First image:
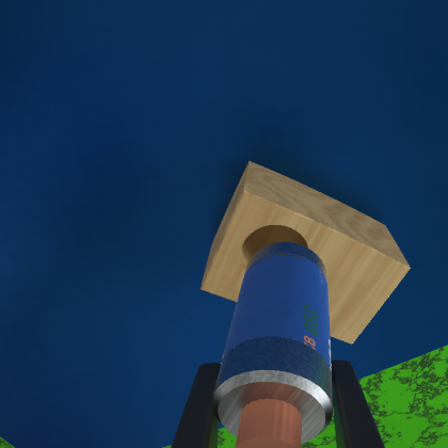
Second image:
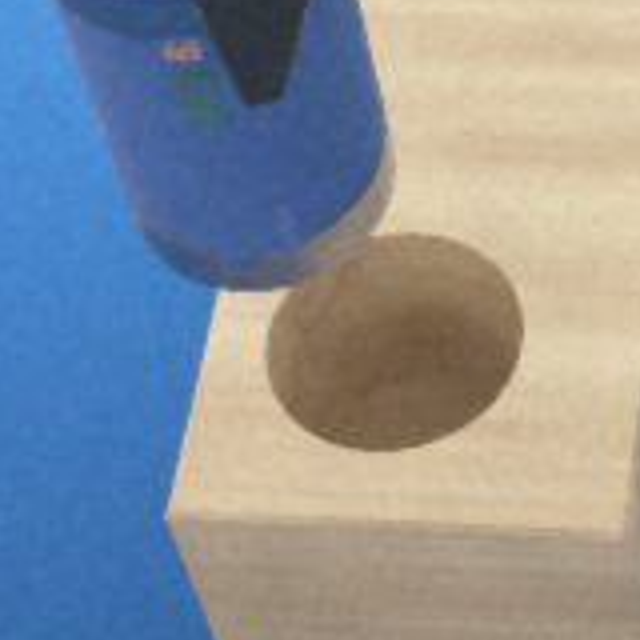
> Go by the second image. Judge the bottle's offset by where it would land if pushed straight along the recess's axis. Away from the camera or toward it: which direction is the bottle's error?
Away from the camera.

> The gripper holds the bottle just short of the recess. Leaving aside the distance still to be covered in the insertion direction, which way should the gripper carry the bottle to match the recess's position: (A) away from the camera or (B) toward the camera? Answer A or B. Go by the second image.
B

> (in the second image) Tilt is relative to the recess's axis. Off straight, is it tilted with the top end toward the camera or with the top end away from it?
Top toward

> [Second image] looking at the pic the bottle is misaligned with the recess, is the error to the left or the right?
to the left

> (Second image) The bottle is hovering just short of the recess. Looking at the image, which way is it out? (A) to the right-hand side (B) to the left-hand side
B

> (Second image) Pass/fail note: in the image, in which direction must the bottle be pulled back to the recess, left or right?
Right
